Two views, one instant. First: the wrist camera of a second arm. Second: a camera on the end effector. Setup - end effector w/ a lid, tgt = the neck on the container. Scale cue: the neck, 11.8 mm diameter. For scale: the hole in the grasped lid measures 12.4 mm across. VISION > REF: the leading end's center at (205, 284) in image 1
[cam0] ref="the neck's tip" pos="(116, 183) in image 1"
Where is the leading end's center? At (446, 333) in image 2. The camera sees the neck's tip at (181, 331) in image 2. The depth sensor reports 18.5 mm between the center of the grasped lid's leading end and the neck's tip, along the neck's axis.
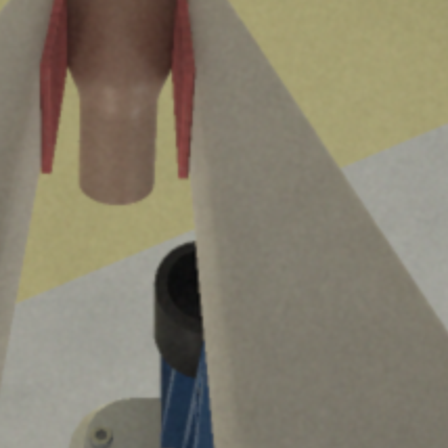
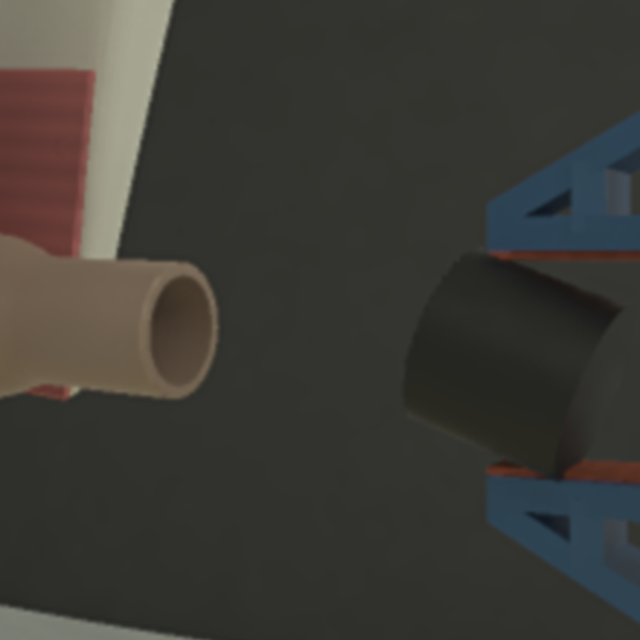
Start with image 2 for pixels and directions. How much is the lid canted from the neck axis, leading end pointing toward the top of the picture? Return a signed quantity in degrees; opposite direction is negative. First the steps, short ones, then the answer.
Leading end at (446, 333)
10 mm back along its center line: (545, 375)
If it were straight, that would be at (551, 340)
The difference has a component of 35.3 px toward the bottom of the picture
At about 11.44 px/mm, that's 35.3 / 11.44 = 3.1 mm
Its tail end leans asin(3.1 / 10) = 18° that way, so its leading end points toward the top of the picture
Answer: 18
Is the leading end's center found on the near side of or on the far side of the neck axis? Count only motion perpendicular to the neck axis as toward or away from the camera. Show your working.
Image 2: leading end at (446, 333), neck at (181, 331)
Image 1: leading end at (205, 284), neck at (116, 183)
Let g be the gap along the axis, d the offset away from image 2's camera, and s the offset downward in image 2
s ≈ -1.5 mm
In image 2 it looks 23.5 mm out along the axis: 0.82 g + 0.57 d = 23.5
In image 1 it looks 14.8 mm across the axis (right is positive): 1.0 d - 0.06 s = 14.8
Solving: g = 18.4 mm, d = 14.7 mm
Answer: far side
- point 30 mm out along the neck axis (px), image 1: (112, 334)
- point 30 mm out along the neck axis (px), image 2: (508, 355)
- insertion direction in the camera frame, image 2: [-0.92, -0.04, 0.40]
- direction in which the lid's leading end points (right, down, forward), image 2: [-0.87, -0.35, 0.35]
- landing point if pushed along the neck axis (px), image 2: (269, 321)
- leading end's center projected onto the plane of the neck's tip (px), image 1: (212, 187)
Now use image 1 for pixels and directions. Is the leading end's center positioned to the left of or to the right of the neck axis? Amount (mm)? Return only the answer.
right, 14.8 mm
